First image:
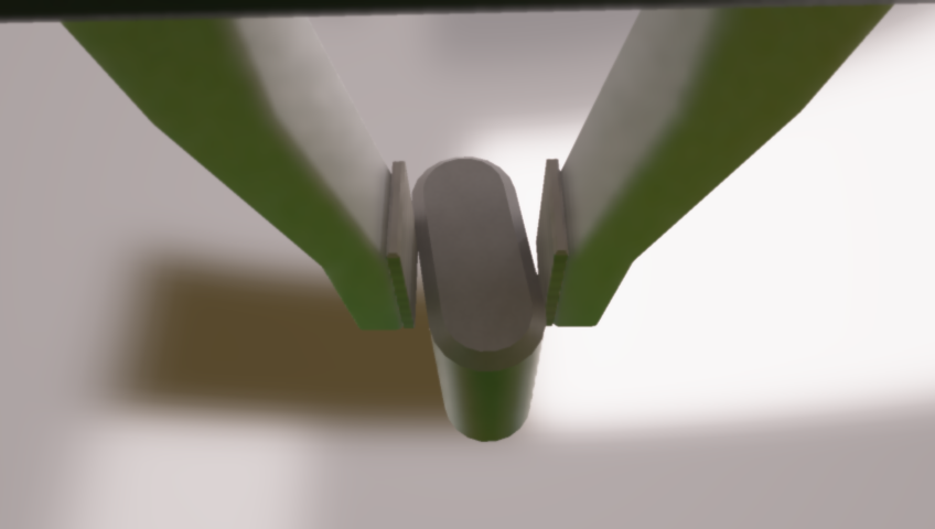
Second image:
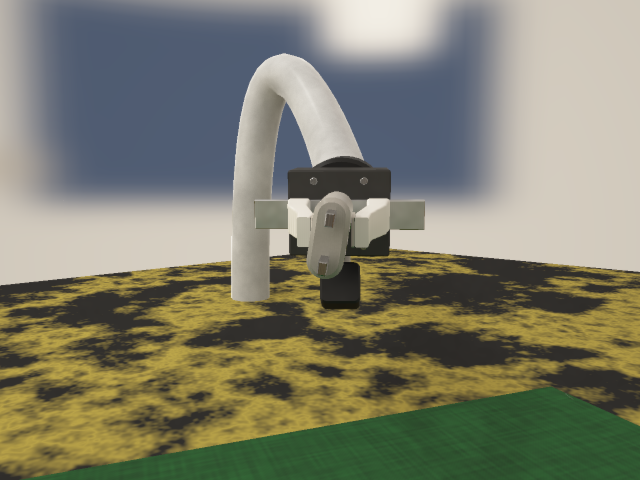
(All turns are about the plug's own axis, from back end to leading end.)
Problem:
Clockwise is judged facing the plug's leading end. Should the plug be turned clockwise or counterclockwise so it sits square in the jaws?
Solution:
counterclockwise
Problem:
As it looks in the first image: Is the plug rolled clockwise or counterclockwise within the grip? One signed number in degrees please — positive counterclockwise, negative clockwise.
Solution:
9
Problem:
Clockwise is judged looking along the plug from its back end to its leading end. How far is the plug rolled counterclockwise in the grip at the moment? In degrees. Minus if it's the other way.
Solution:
9
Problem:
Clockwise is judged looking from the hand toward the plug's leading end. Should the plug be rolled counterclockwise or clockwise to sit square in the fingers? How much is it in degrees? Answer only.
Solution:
clockwise, 9 degrees
